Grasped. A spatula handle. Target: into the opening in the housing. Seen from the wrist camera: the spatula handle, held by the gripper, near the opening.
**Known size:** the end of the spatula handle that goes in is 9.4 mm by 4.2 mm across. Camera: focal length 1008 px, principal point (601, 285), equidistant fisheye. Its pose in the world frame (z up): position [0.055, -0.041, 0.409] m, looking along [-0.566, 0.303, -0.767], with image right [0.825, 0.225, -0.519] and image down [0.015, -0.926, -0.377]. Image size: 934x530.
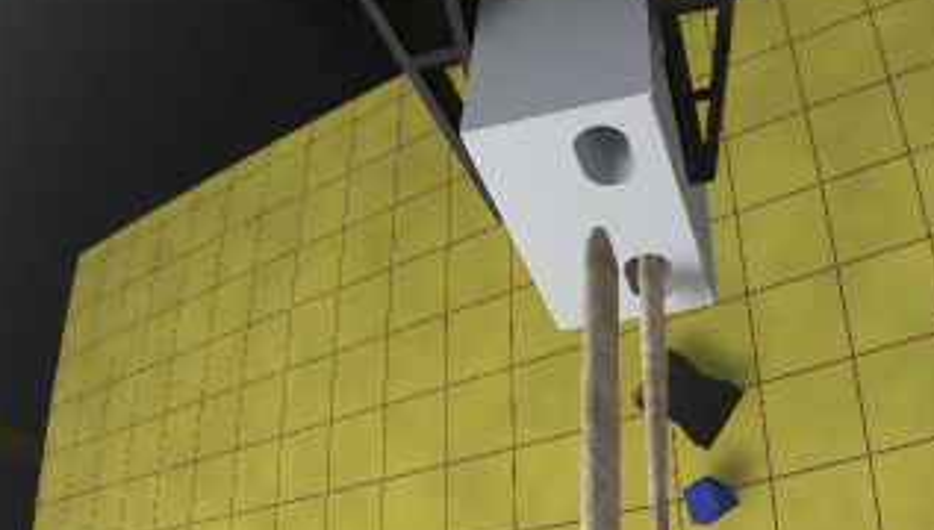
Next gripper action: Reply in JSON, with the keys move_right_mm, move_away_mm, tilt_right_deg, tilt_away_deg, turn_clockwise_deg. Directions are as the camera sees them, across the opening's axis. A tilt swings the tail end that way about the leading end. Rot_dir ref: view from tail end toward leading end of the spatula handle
{"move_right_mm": 0.6, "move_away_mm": 1.5, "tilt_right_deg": 0, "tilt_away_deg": 0, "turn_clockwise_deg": 0}
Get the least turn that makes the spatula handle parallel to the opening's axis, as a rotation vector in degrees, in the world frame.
[0, 0, 0]
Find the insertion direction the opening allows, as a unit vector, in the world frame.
[-0.37, 0.91, -0.20]
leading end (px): (601, 237)
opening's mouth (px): (605, 156)
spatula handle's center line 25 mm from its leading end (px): (601, 357)
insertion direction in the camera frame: [0.00, -0.77, 0.64]
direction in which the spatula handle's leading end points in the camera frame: [0.00, -0.77, 0.64]
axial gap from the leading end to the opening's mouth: 21.8 mm
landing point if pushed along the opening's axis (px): (601, 150)
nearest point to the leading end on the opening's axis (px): (605, 243)
